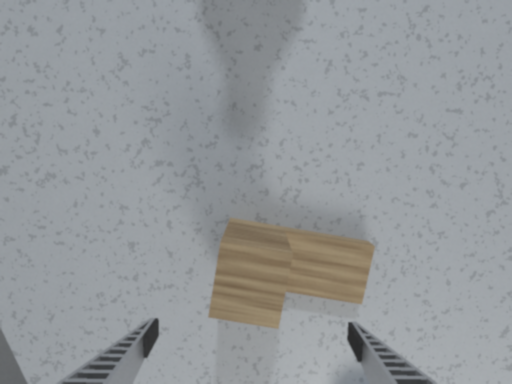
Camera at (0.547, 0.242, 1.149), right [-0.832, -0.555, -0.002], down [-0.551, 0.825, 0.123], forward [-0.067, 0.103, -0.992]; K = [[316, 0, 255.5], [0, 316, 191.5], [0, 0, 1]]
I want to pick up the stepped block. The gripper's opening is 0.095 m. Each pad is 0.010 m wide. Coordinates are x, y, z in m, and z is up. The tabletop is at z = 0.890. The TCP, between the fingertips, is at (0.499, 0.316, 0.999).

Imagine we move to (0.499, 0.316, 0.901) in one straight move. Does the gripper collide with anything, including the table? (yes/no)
yes

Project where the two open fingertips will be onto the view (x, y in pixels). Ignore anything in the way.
(196, 261) and (312, 263)
